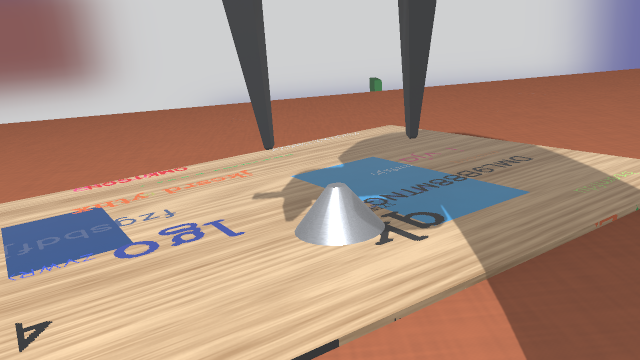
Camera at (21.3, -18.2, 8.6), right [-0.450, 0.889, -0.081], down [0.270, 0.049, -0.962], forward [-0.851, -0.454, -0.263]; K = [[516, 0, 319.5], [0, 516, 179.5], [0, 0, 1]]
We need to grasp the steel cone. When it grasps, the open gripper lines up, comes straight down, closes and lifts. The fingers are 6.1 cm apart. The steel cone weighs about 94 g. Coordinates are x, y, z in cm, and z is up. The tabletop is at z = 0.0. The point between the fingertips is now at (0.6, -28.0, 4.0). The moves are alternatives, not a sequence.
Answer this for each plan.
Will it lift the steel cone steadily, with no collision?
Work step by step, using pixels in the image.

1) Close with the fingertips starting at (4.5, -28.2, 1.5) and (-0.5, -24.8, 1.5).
Open fingertips: (299, 224) and (419, 193)
Their height above the table: 1.5 cm
Way in: clear.
Between the pads: nothing. They close 0.5 cm to the side of it.
Answer: No

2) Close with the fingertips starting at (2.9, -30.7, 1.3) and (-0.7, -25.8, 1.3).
Open fingertips: (270, 211) and (400, 194)
Their height above the table: 1.3 cm
Way in: clear.
The fingers overlap it by 0.8 cm from their tips.
They meet a corner or a slope.
That's too steep for friction to hold.
Answer: No
